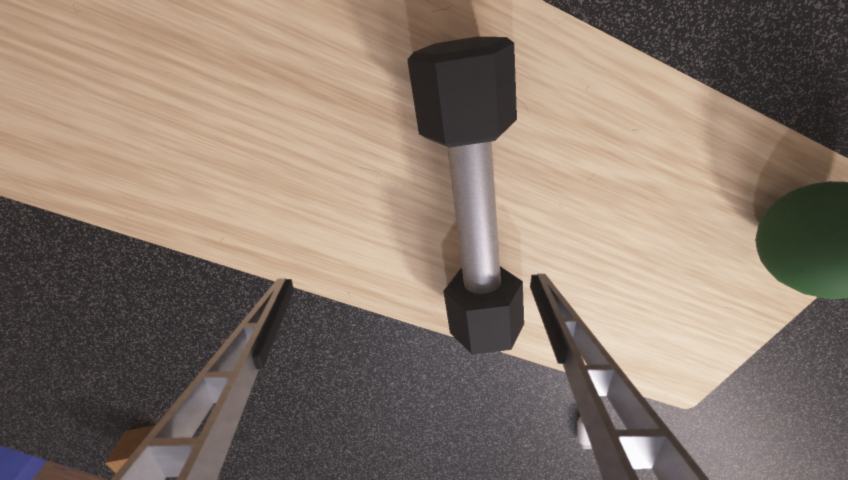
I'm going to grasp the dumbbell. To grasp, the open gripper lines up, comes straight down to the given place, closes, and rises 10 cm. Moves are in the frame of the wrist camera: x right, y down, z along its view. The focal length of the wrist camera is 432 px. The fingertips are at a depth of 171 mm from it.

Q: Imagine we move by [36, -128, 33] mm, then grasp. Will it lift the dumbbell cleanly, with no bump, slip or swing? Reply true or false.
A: false
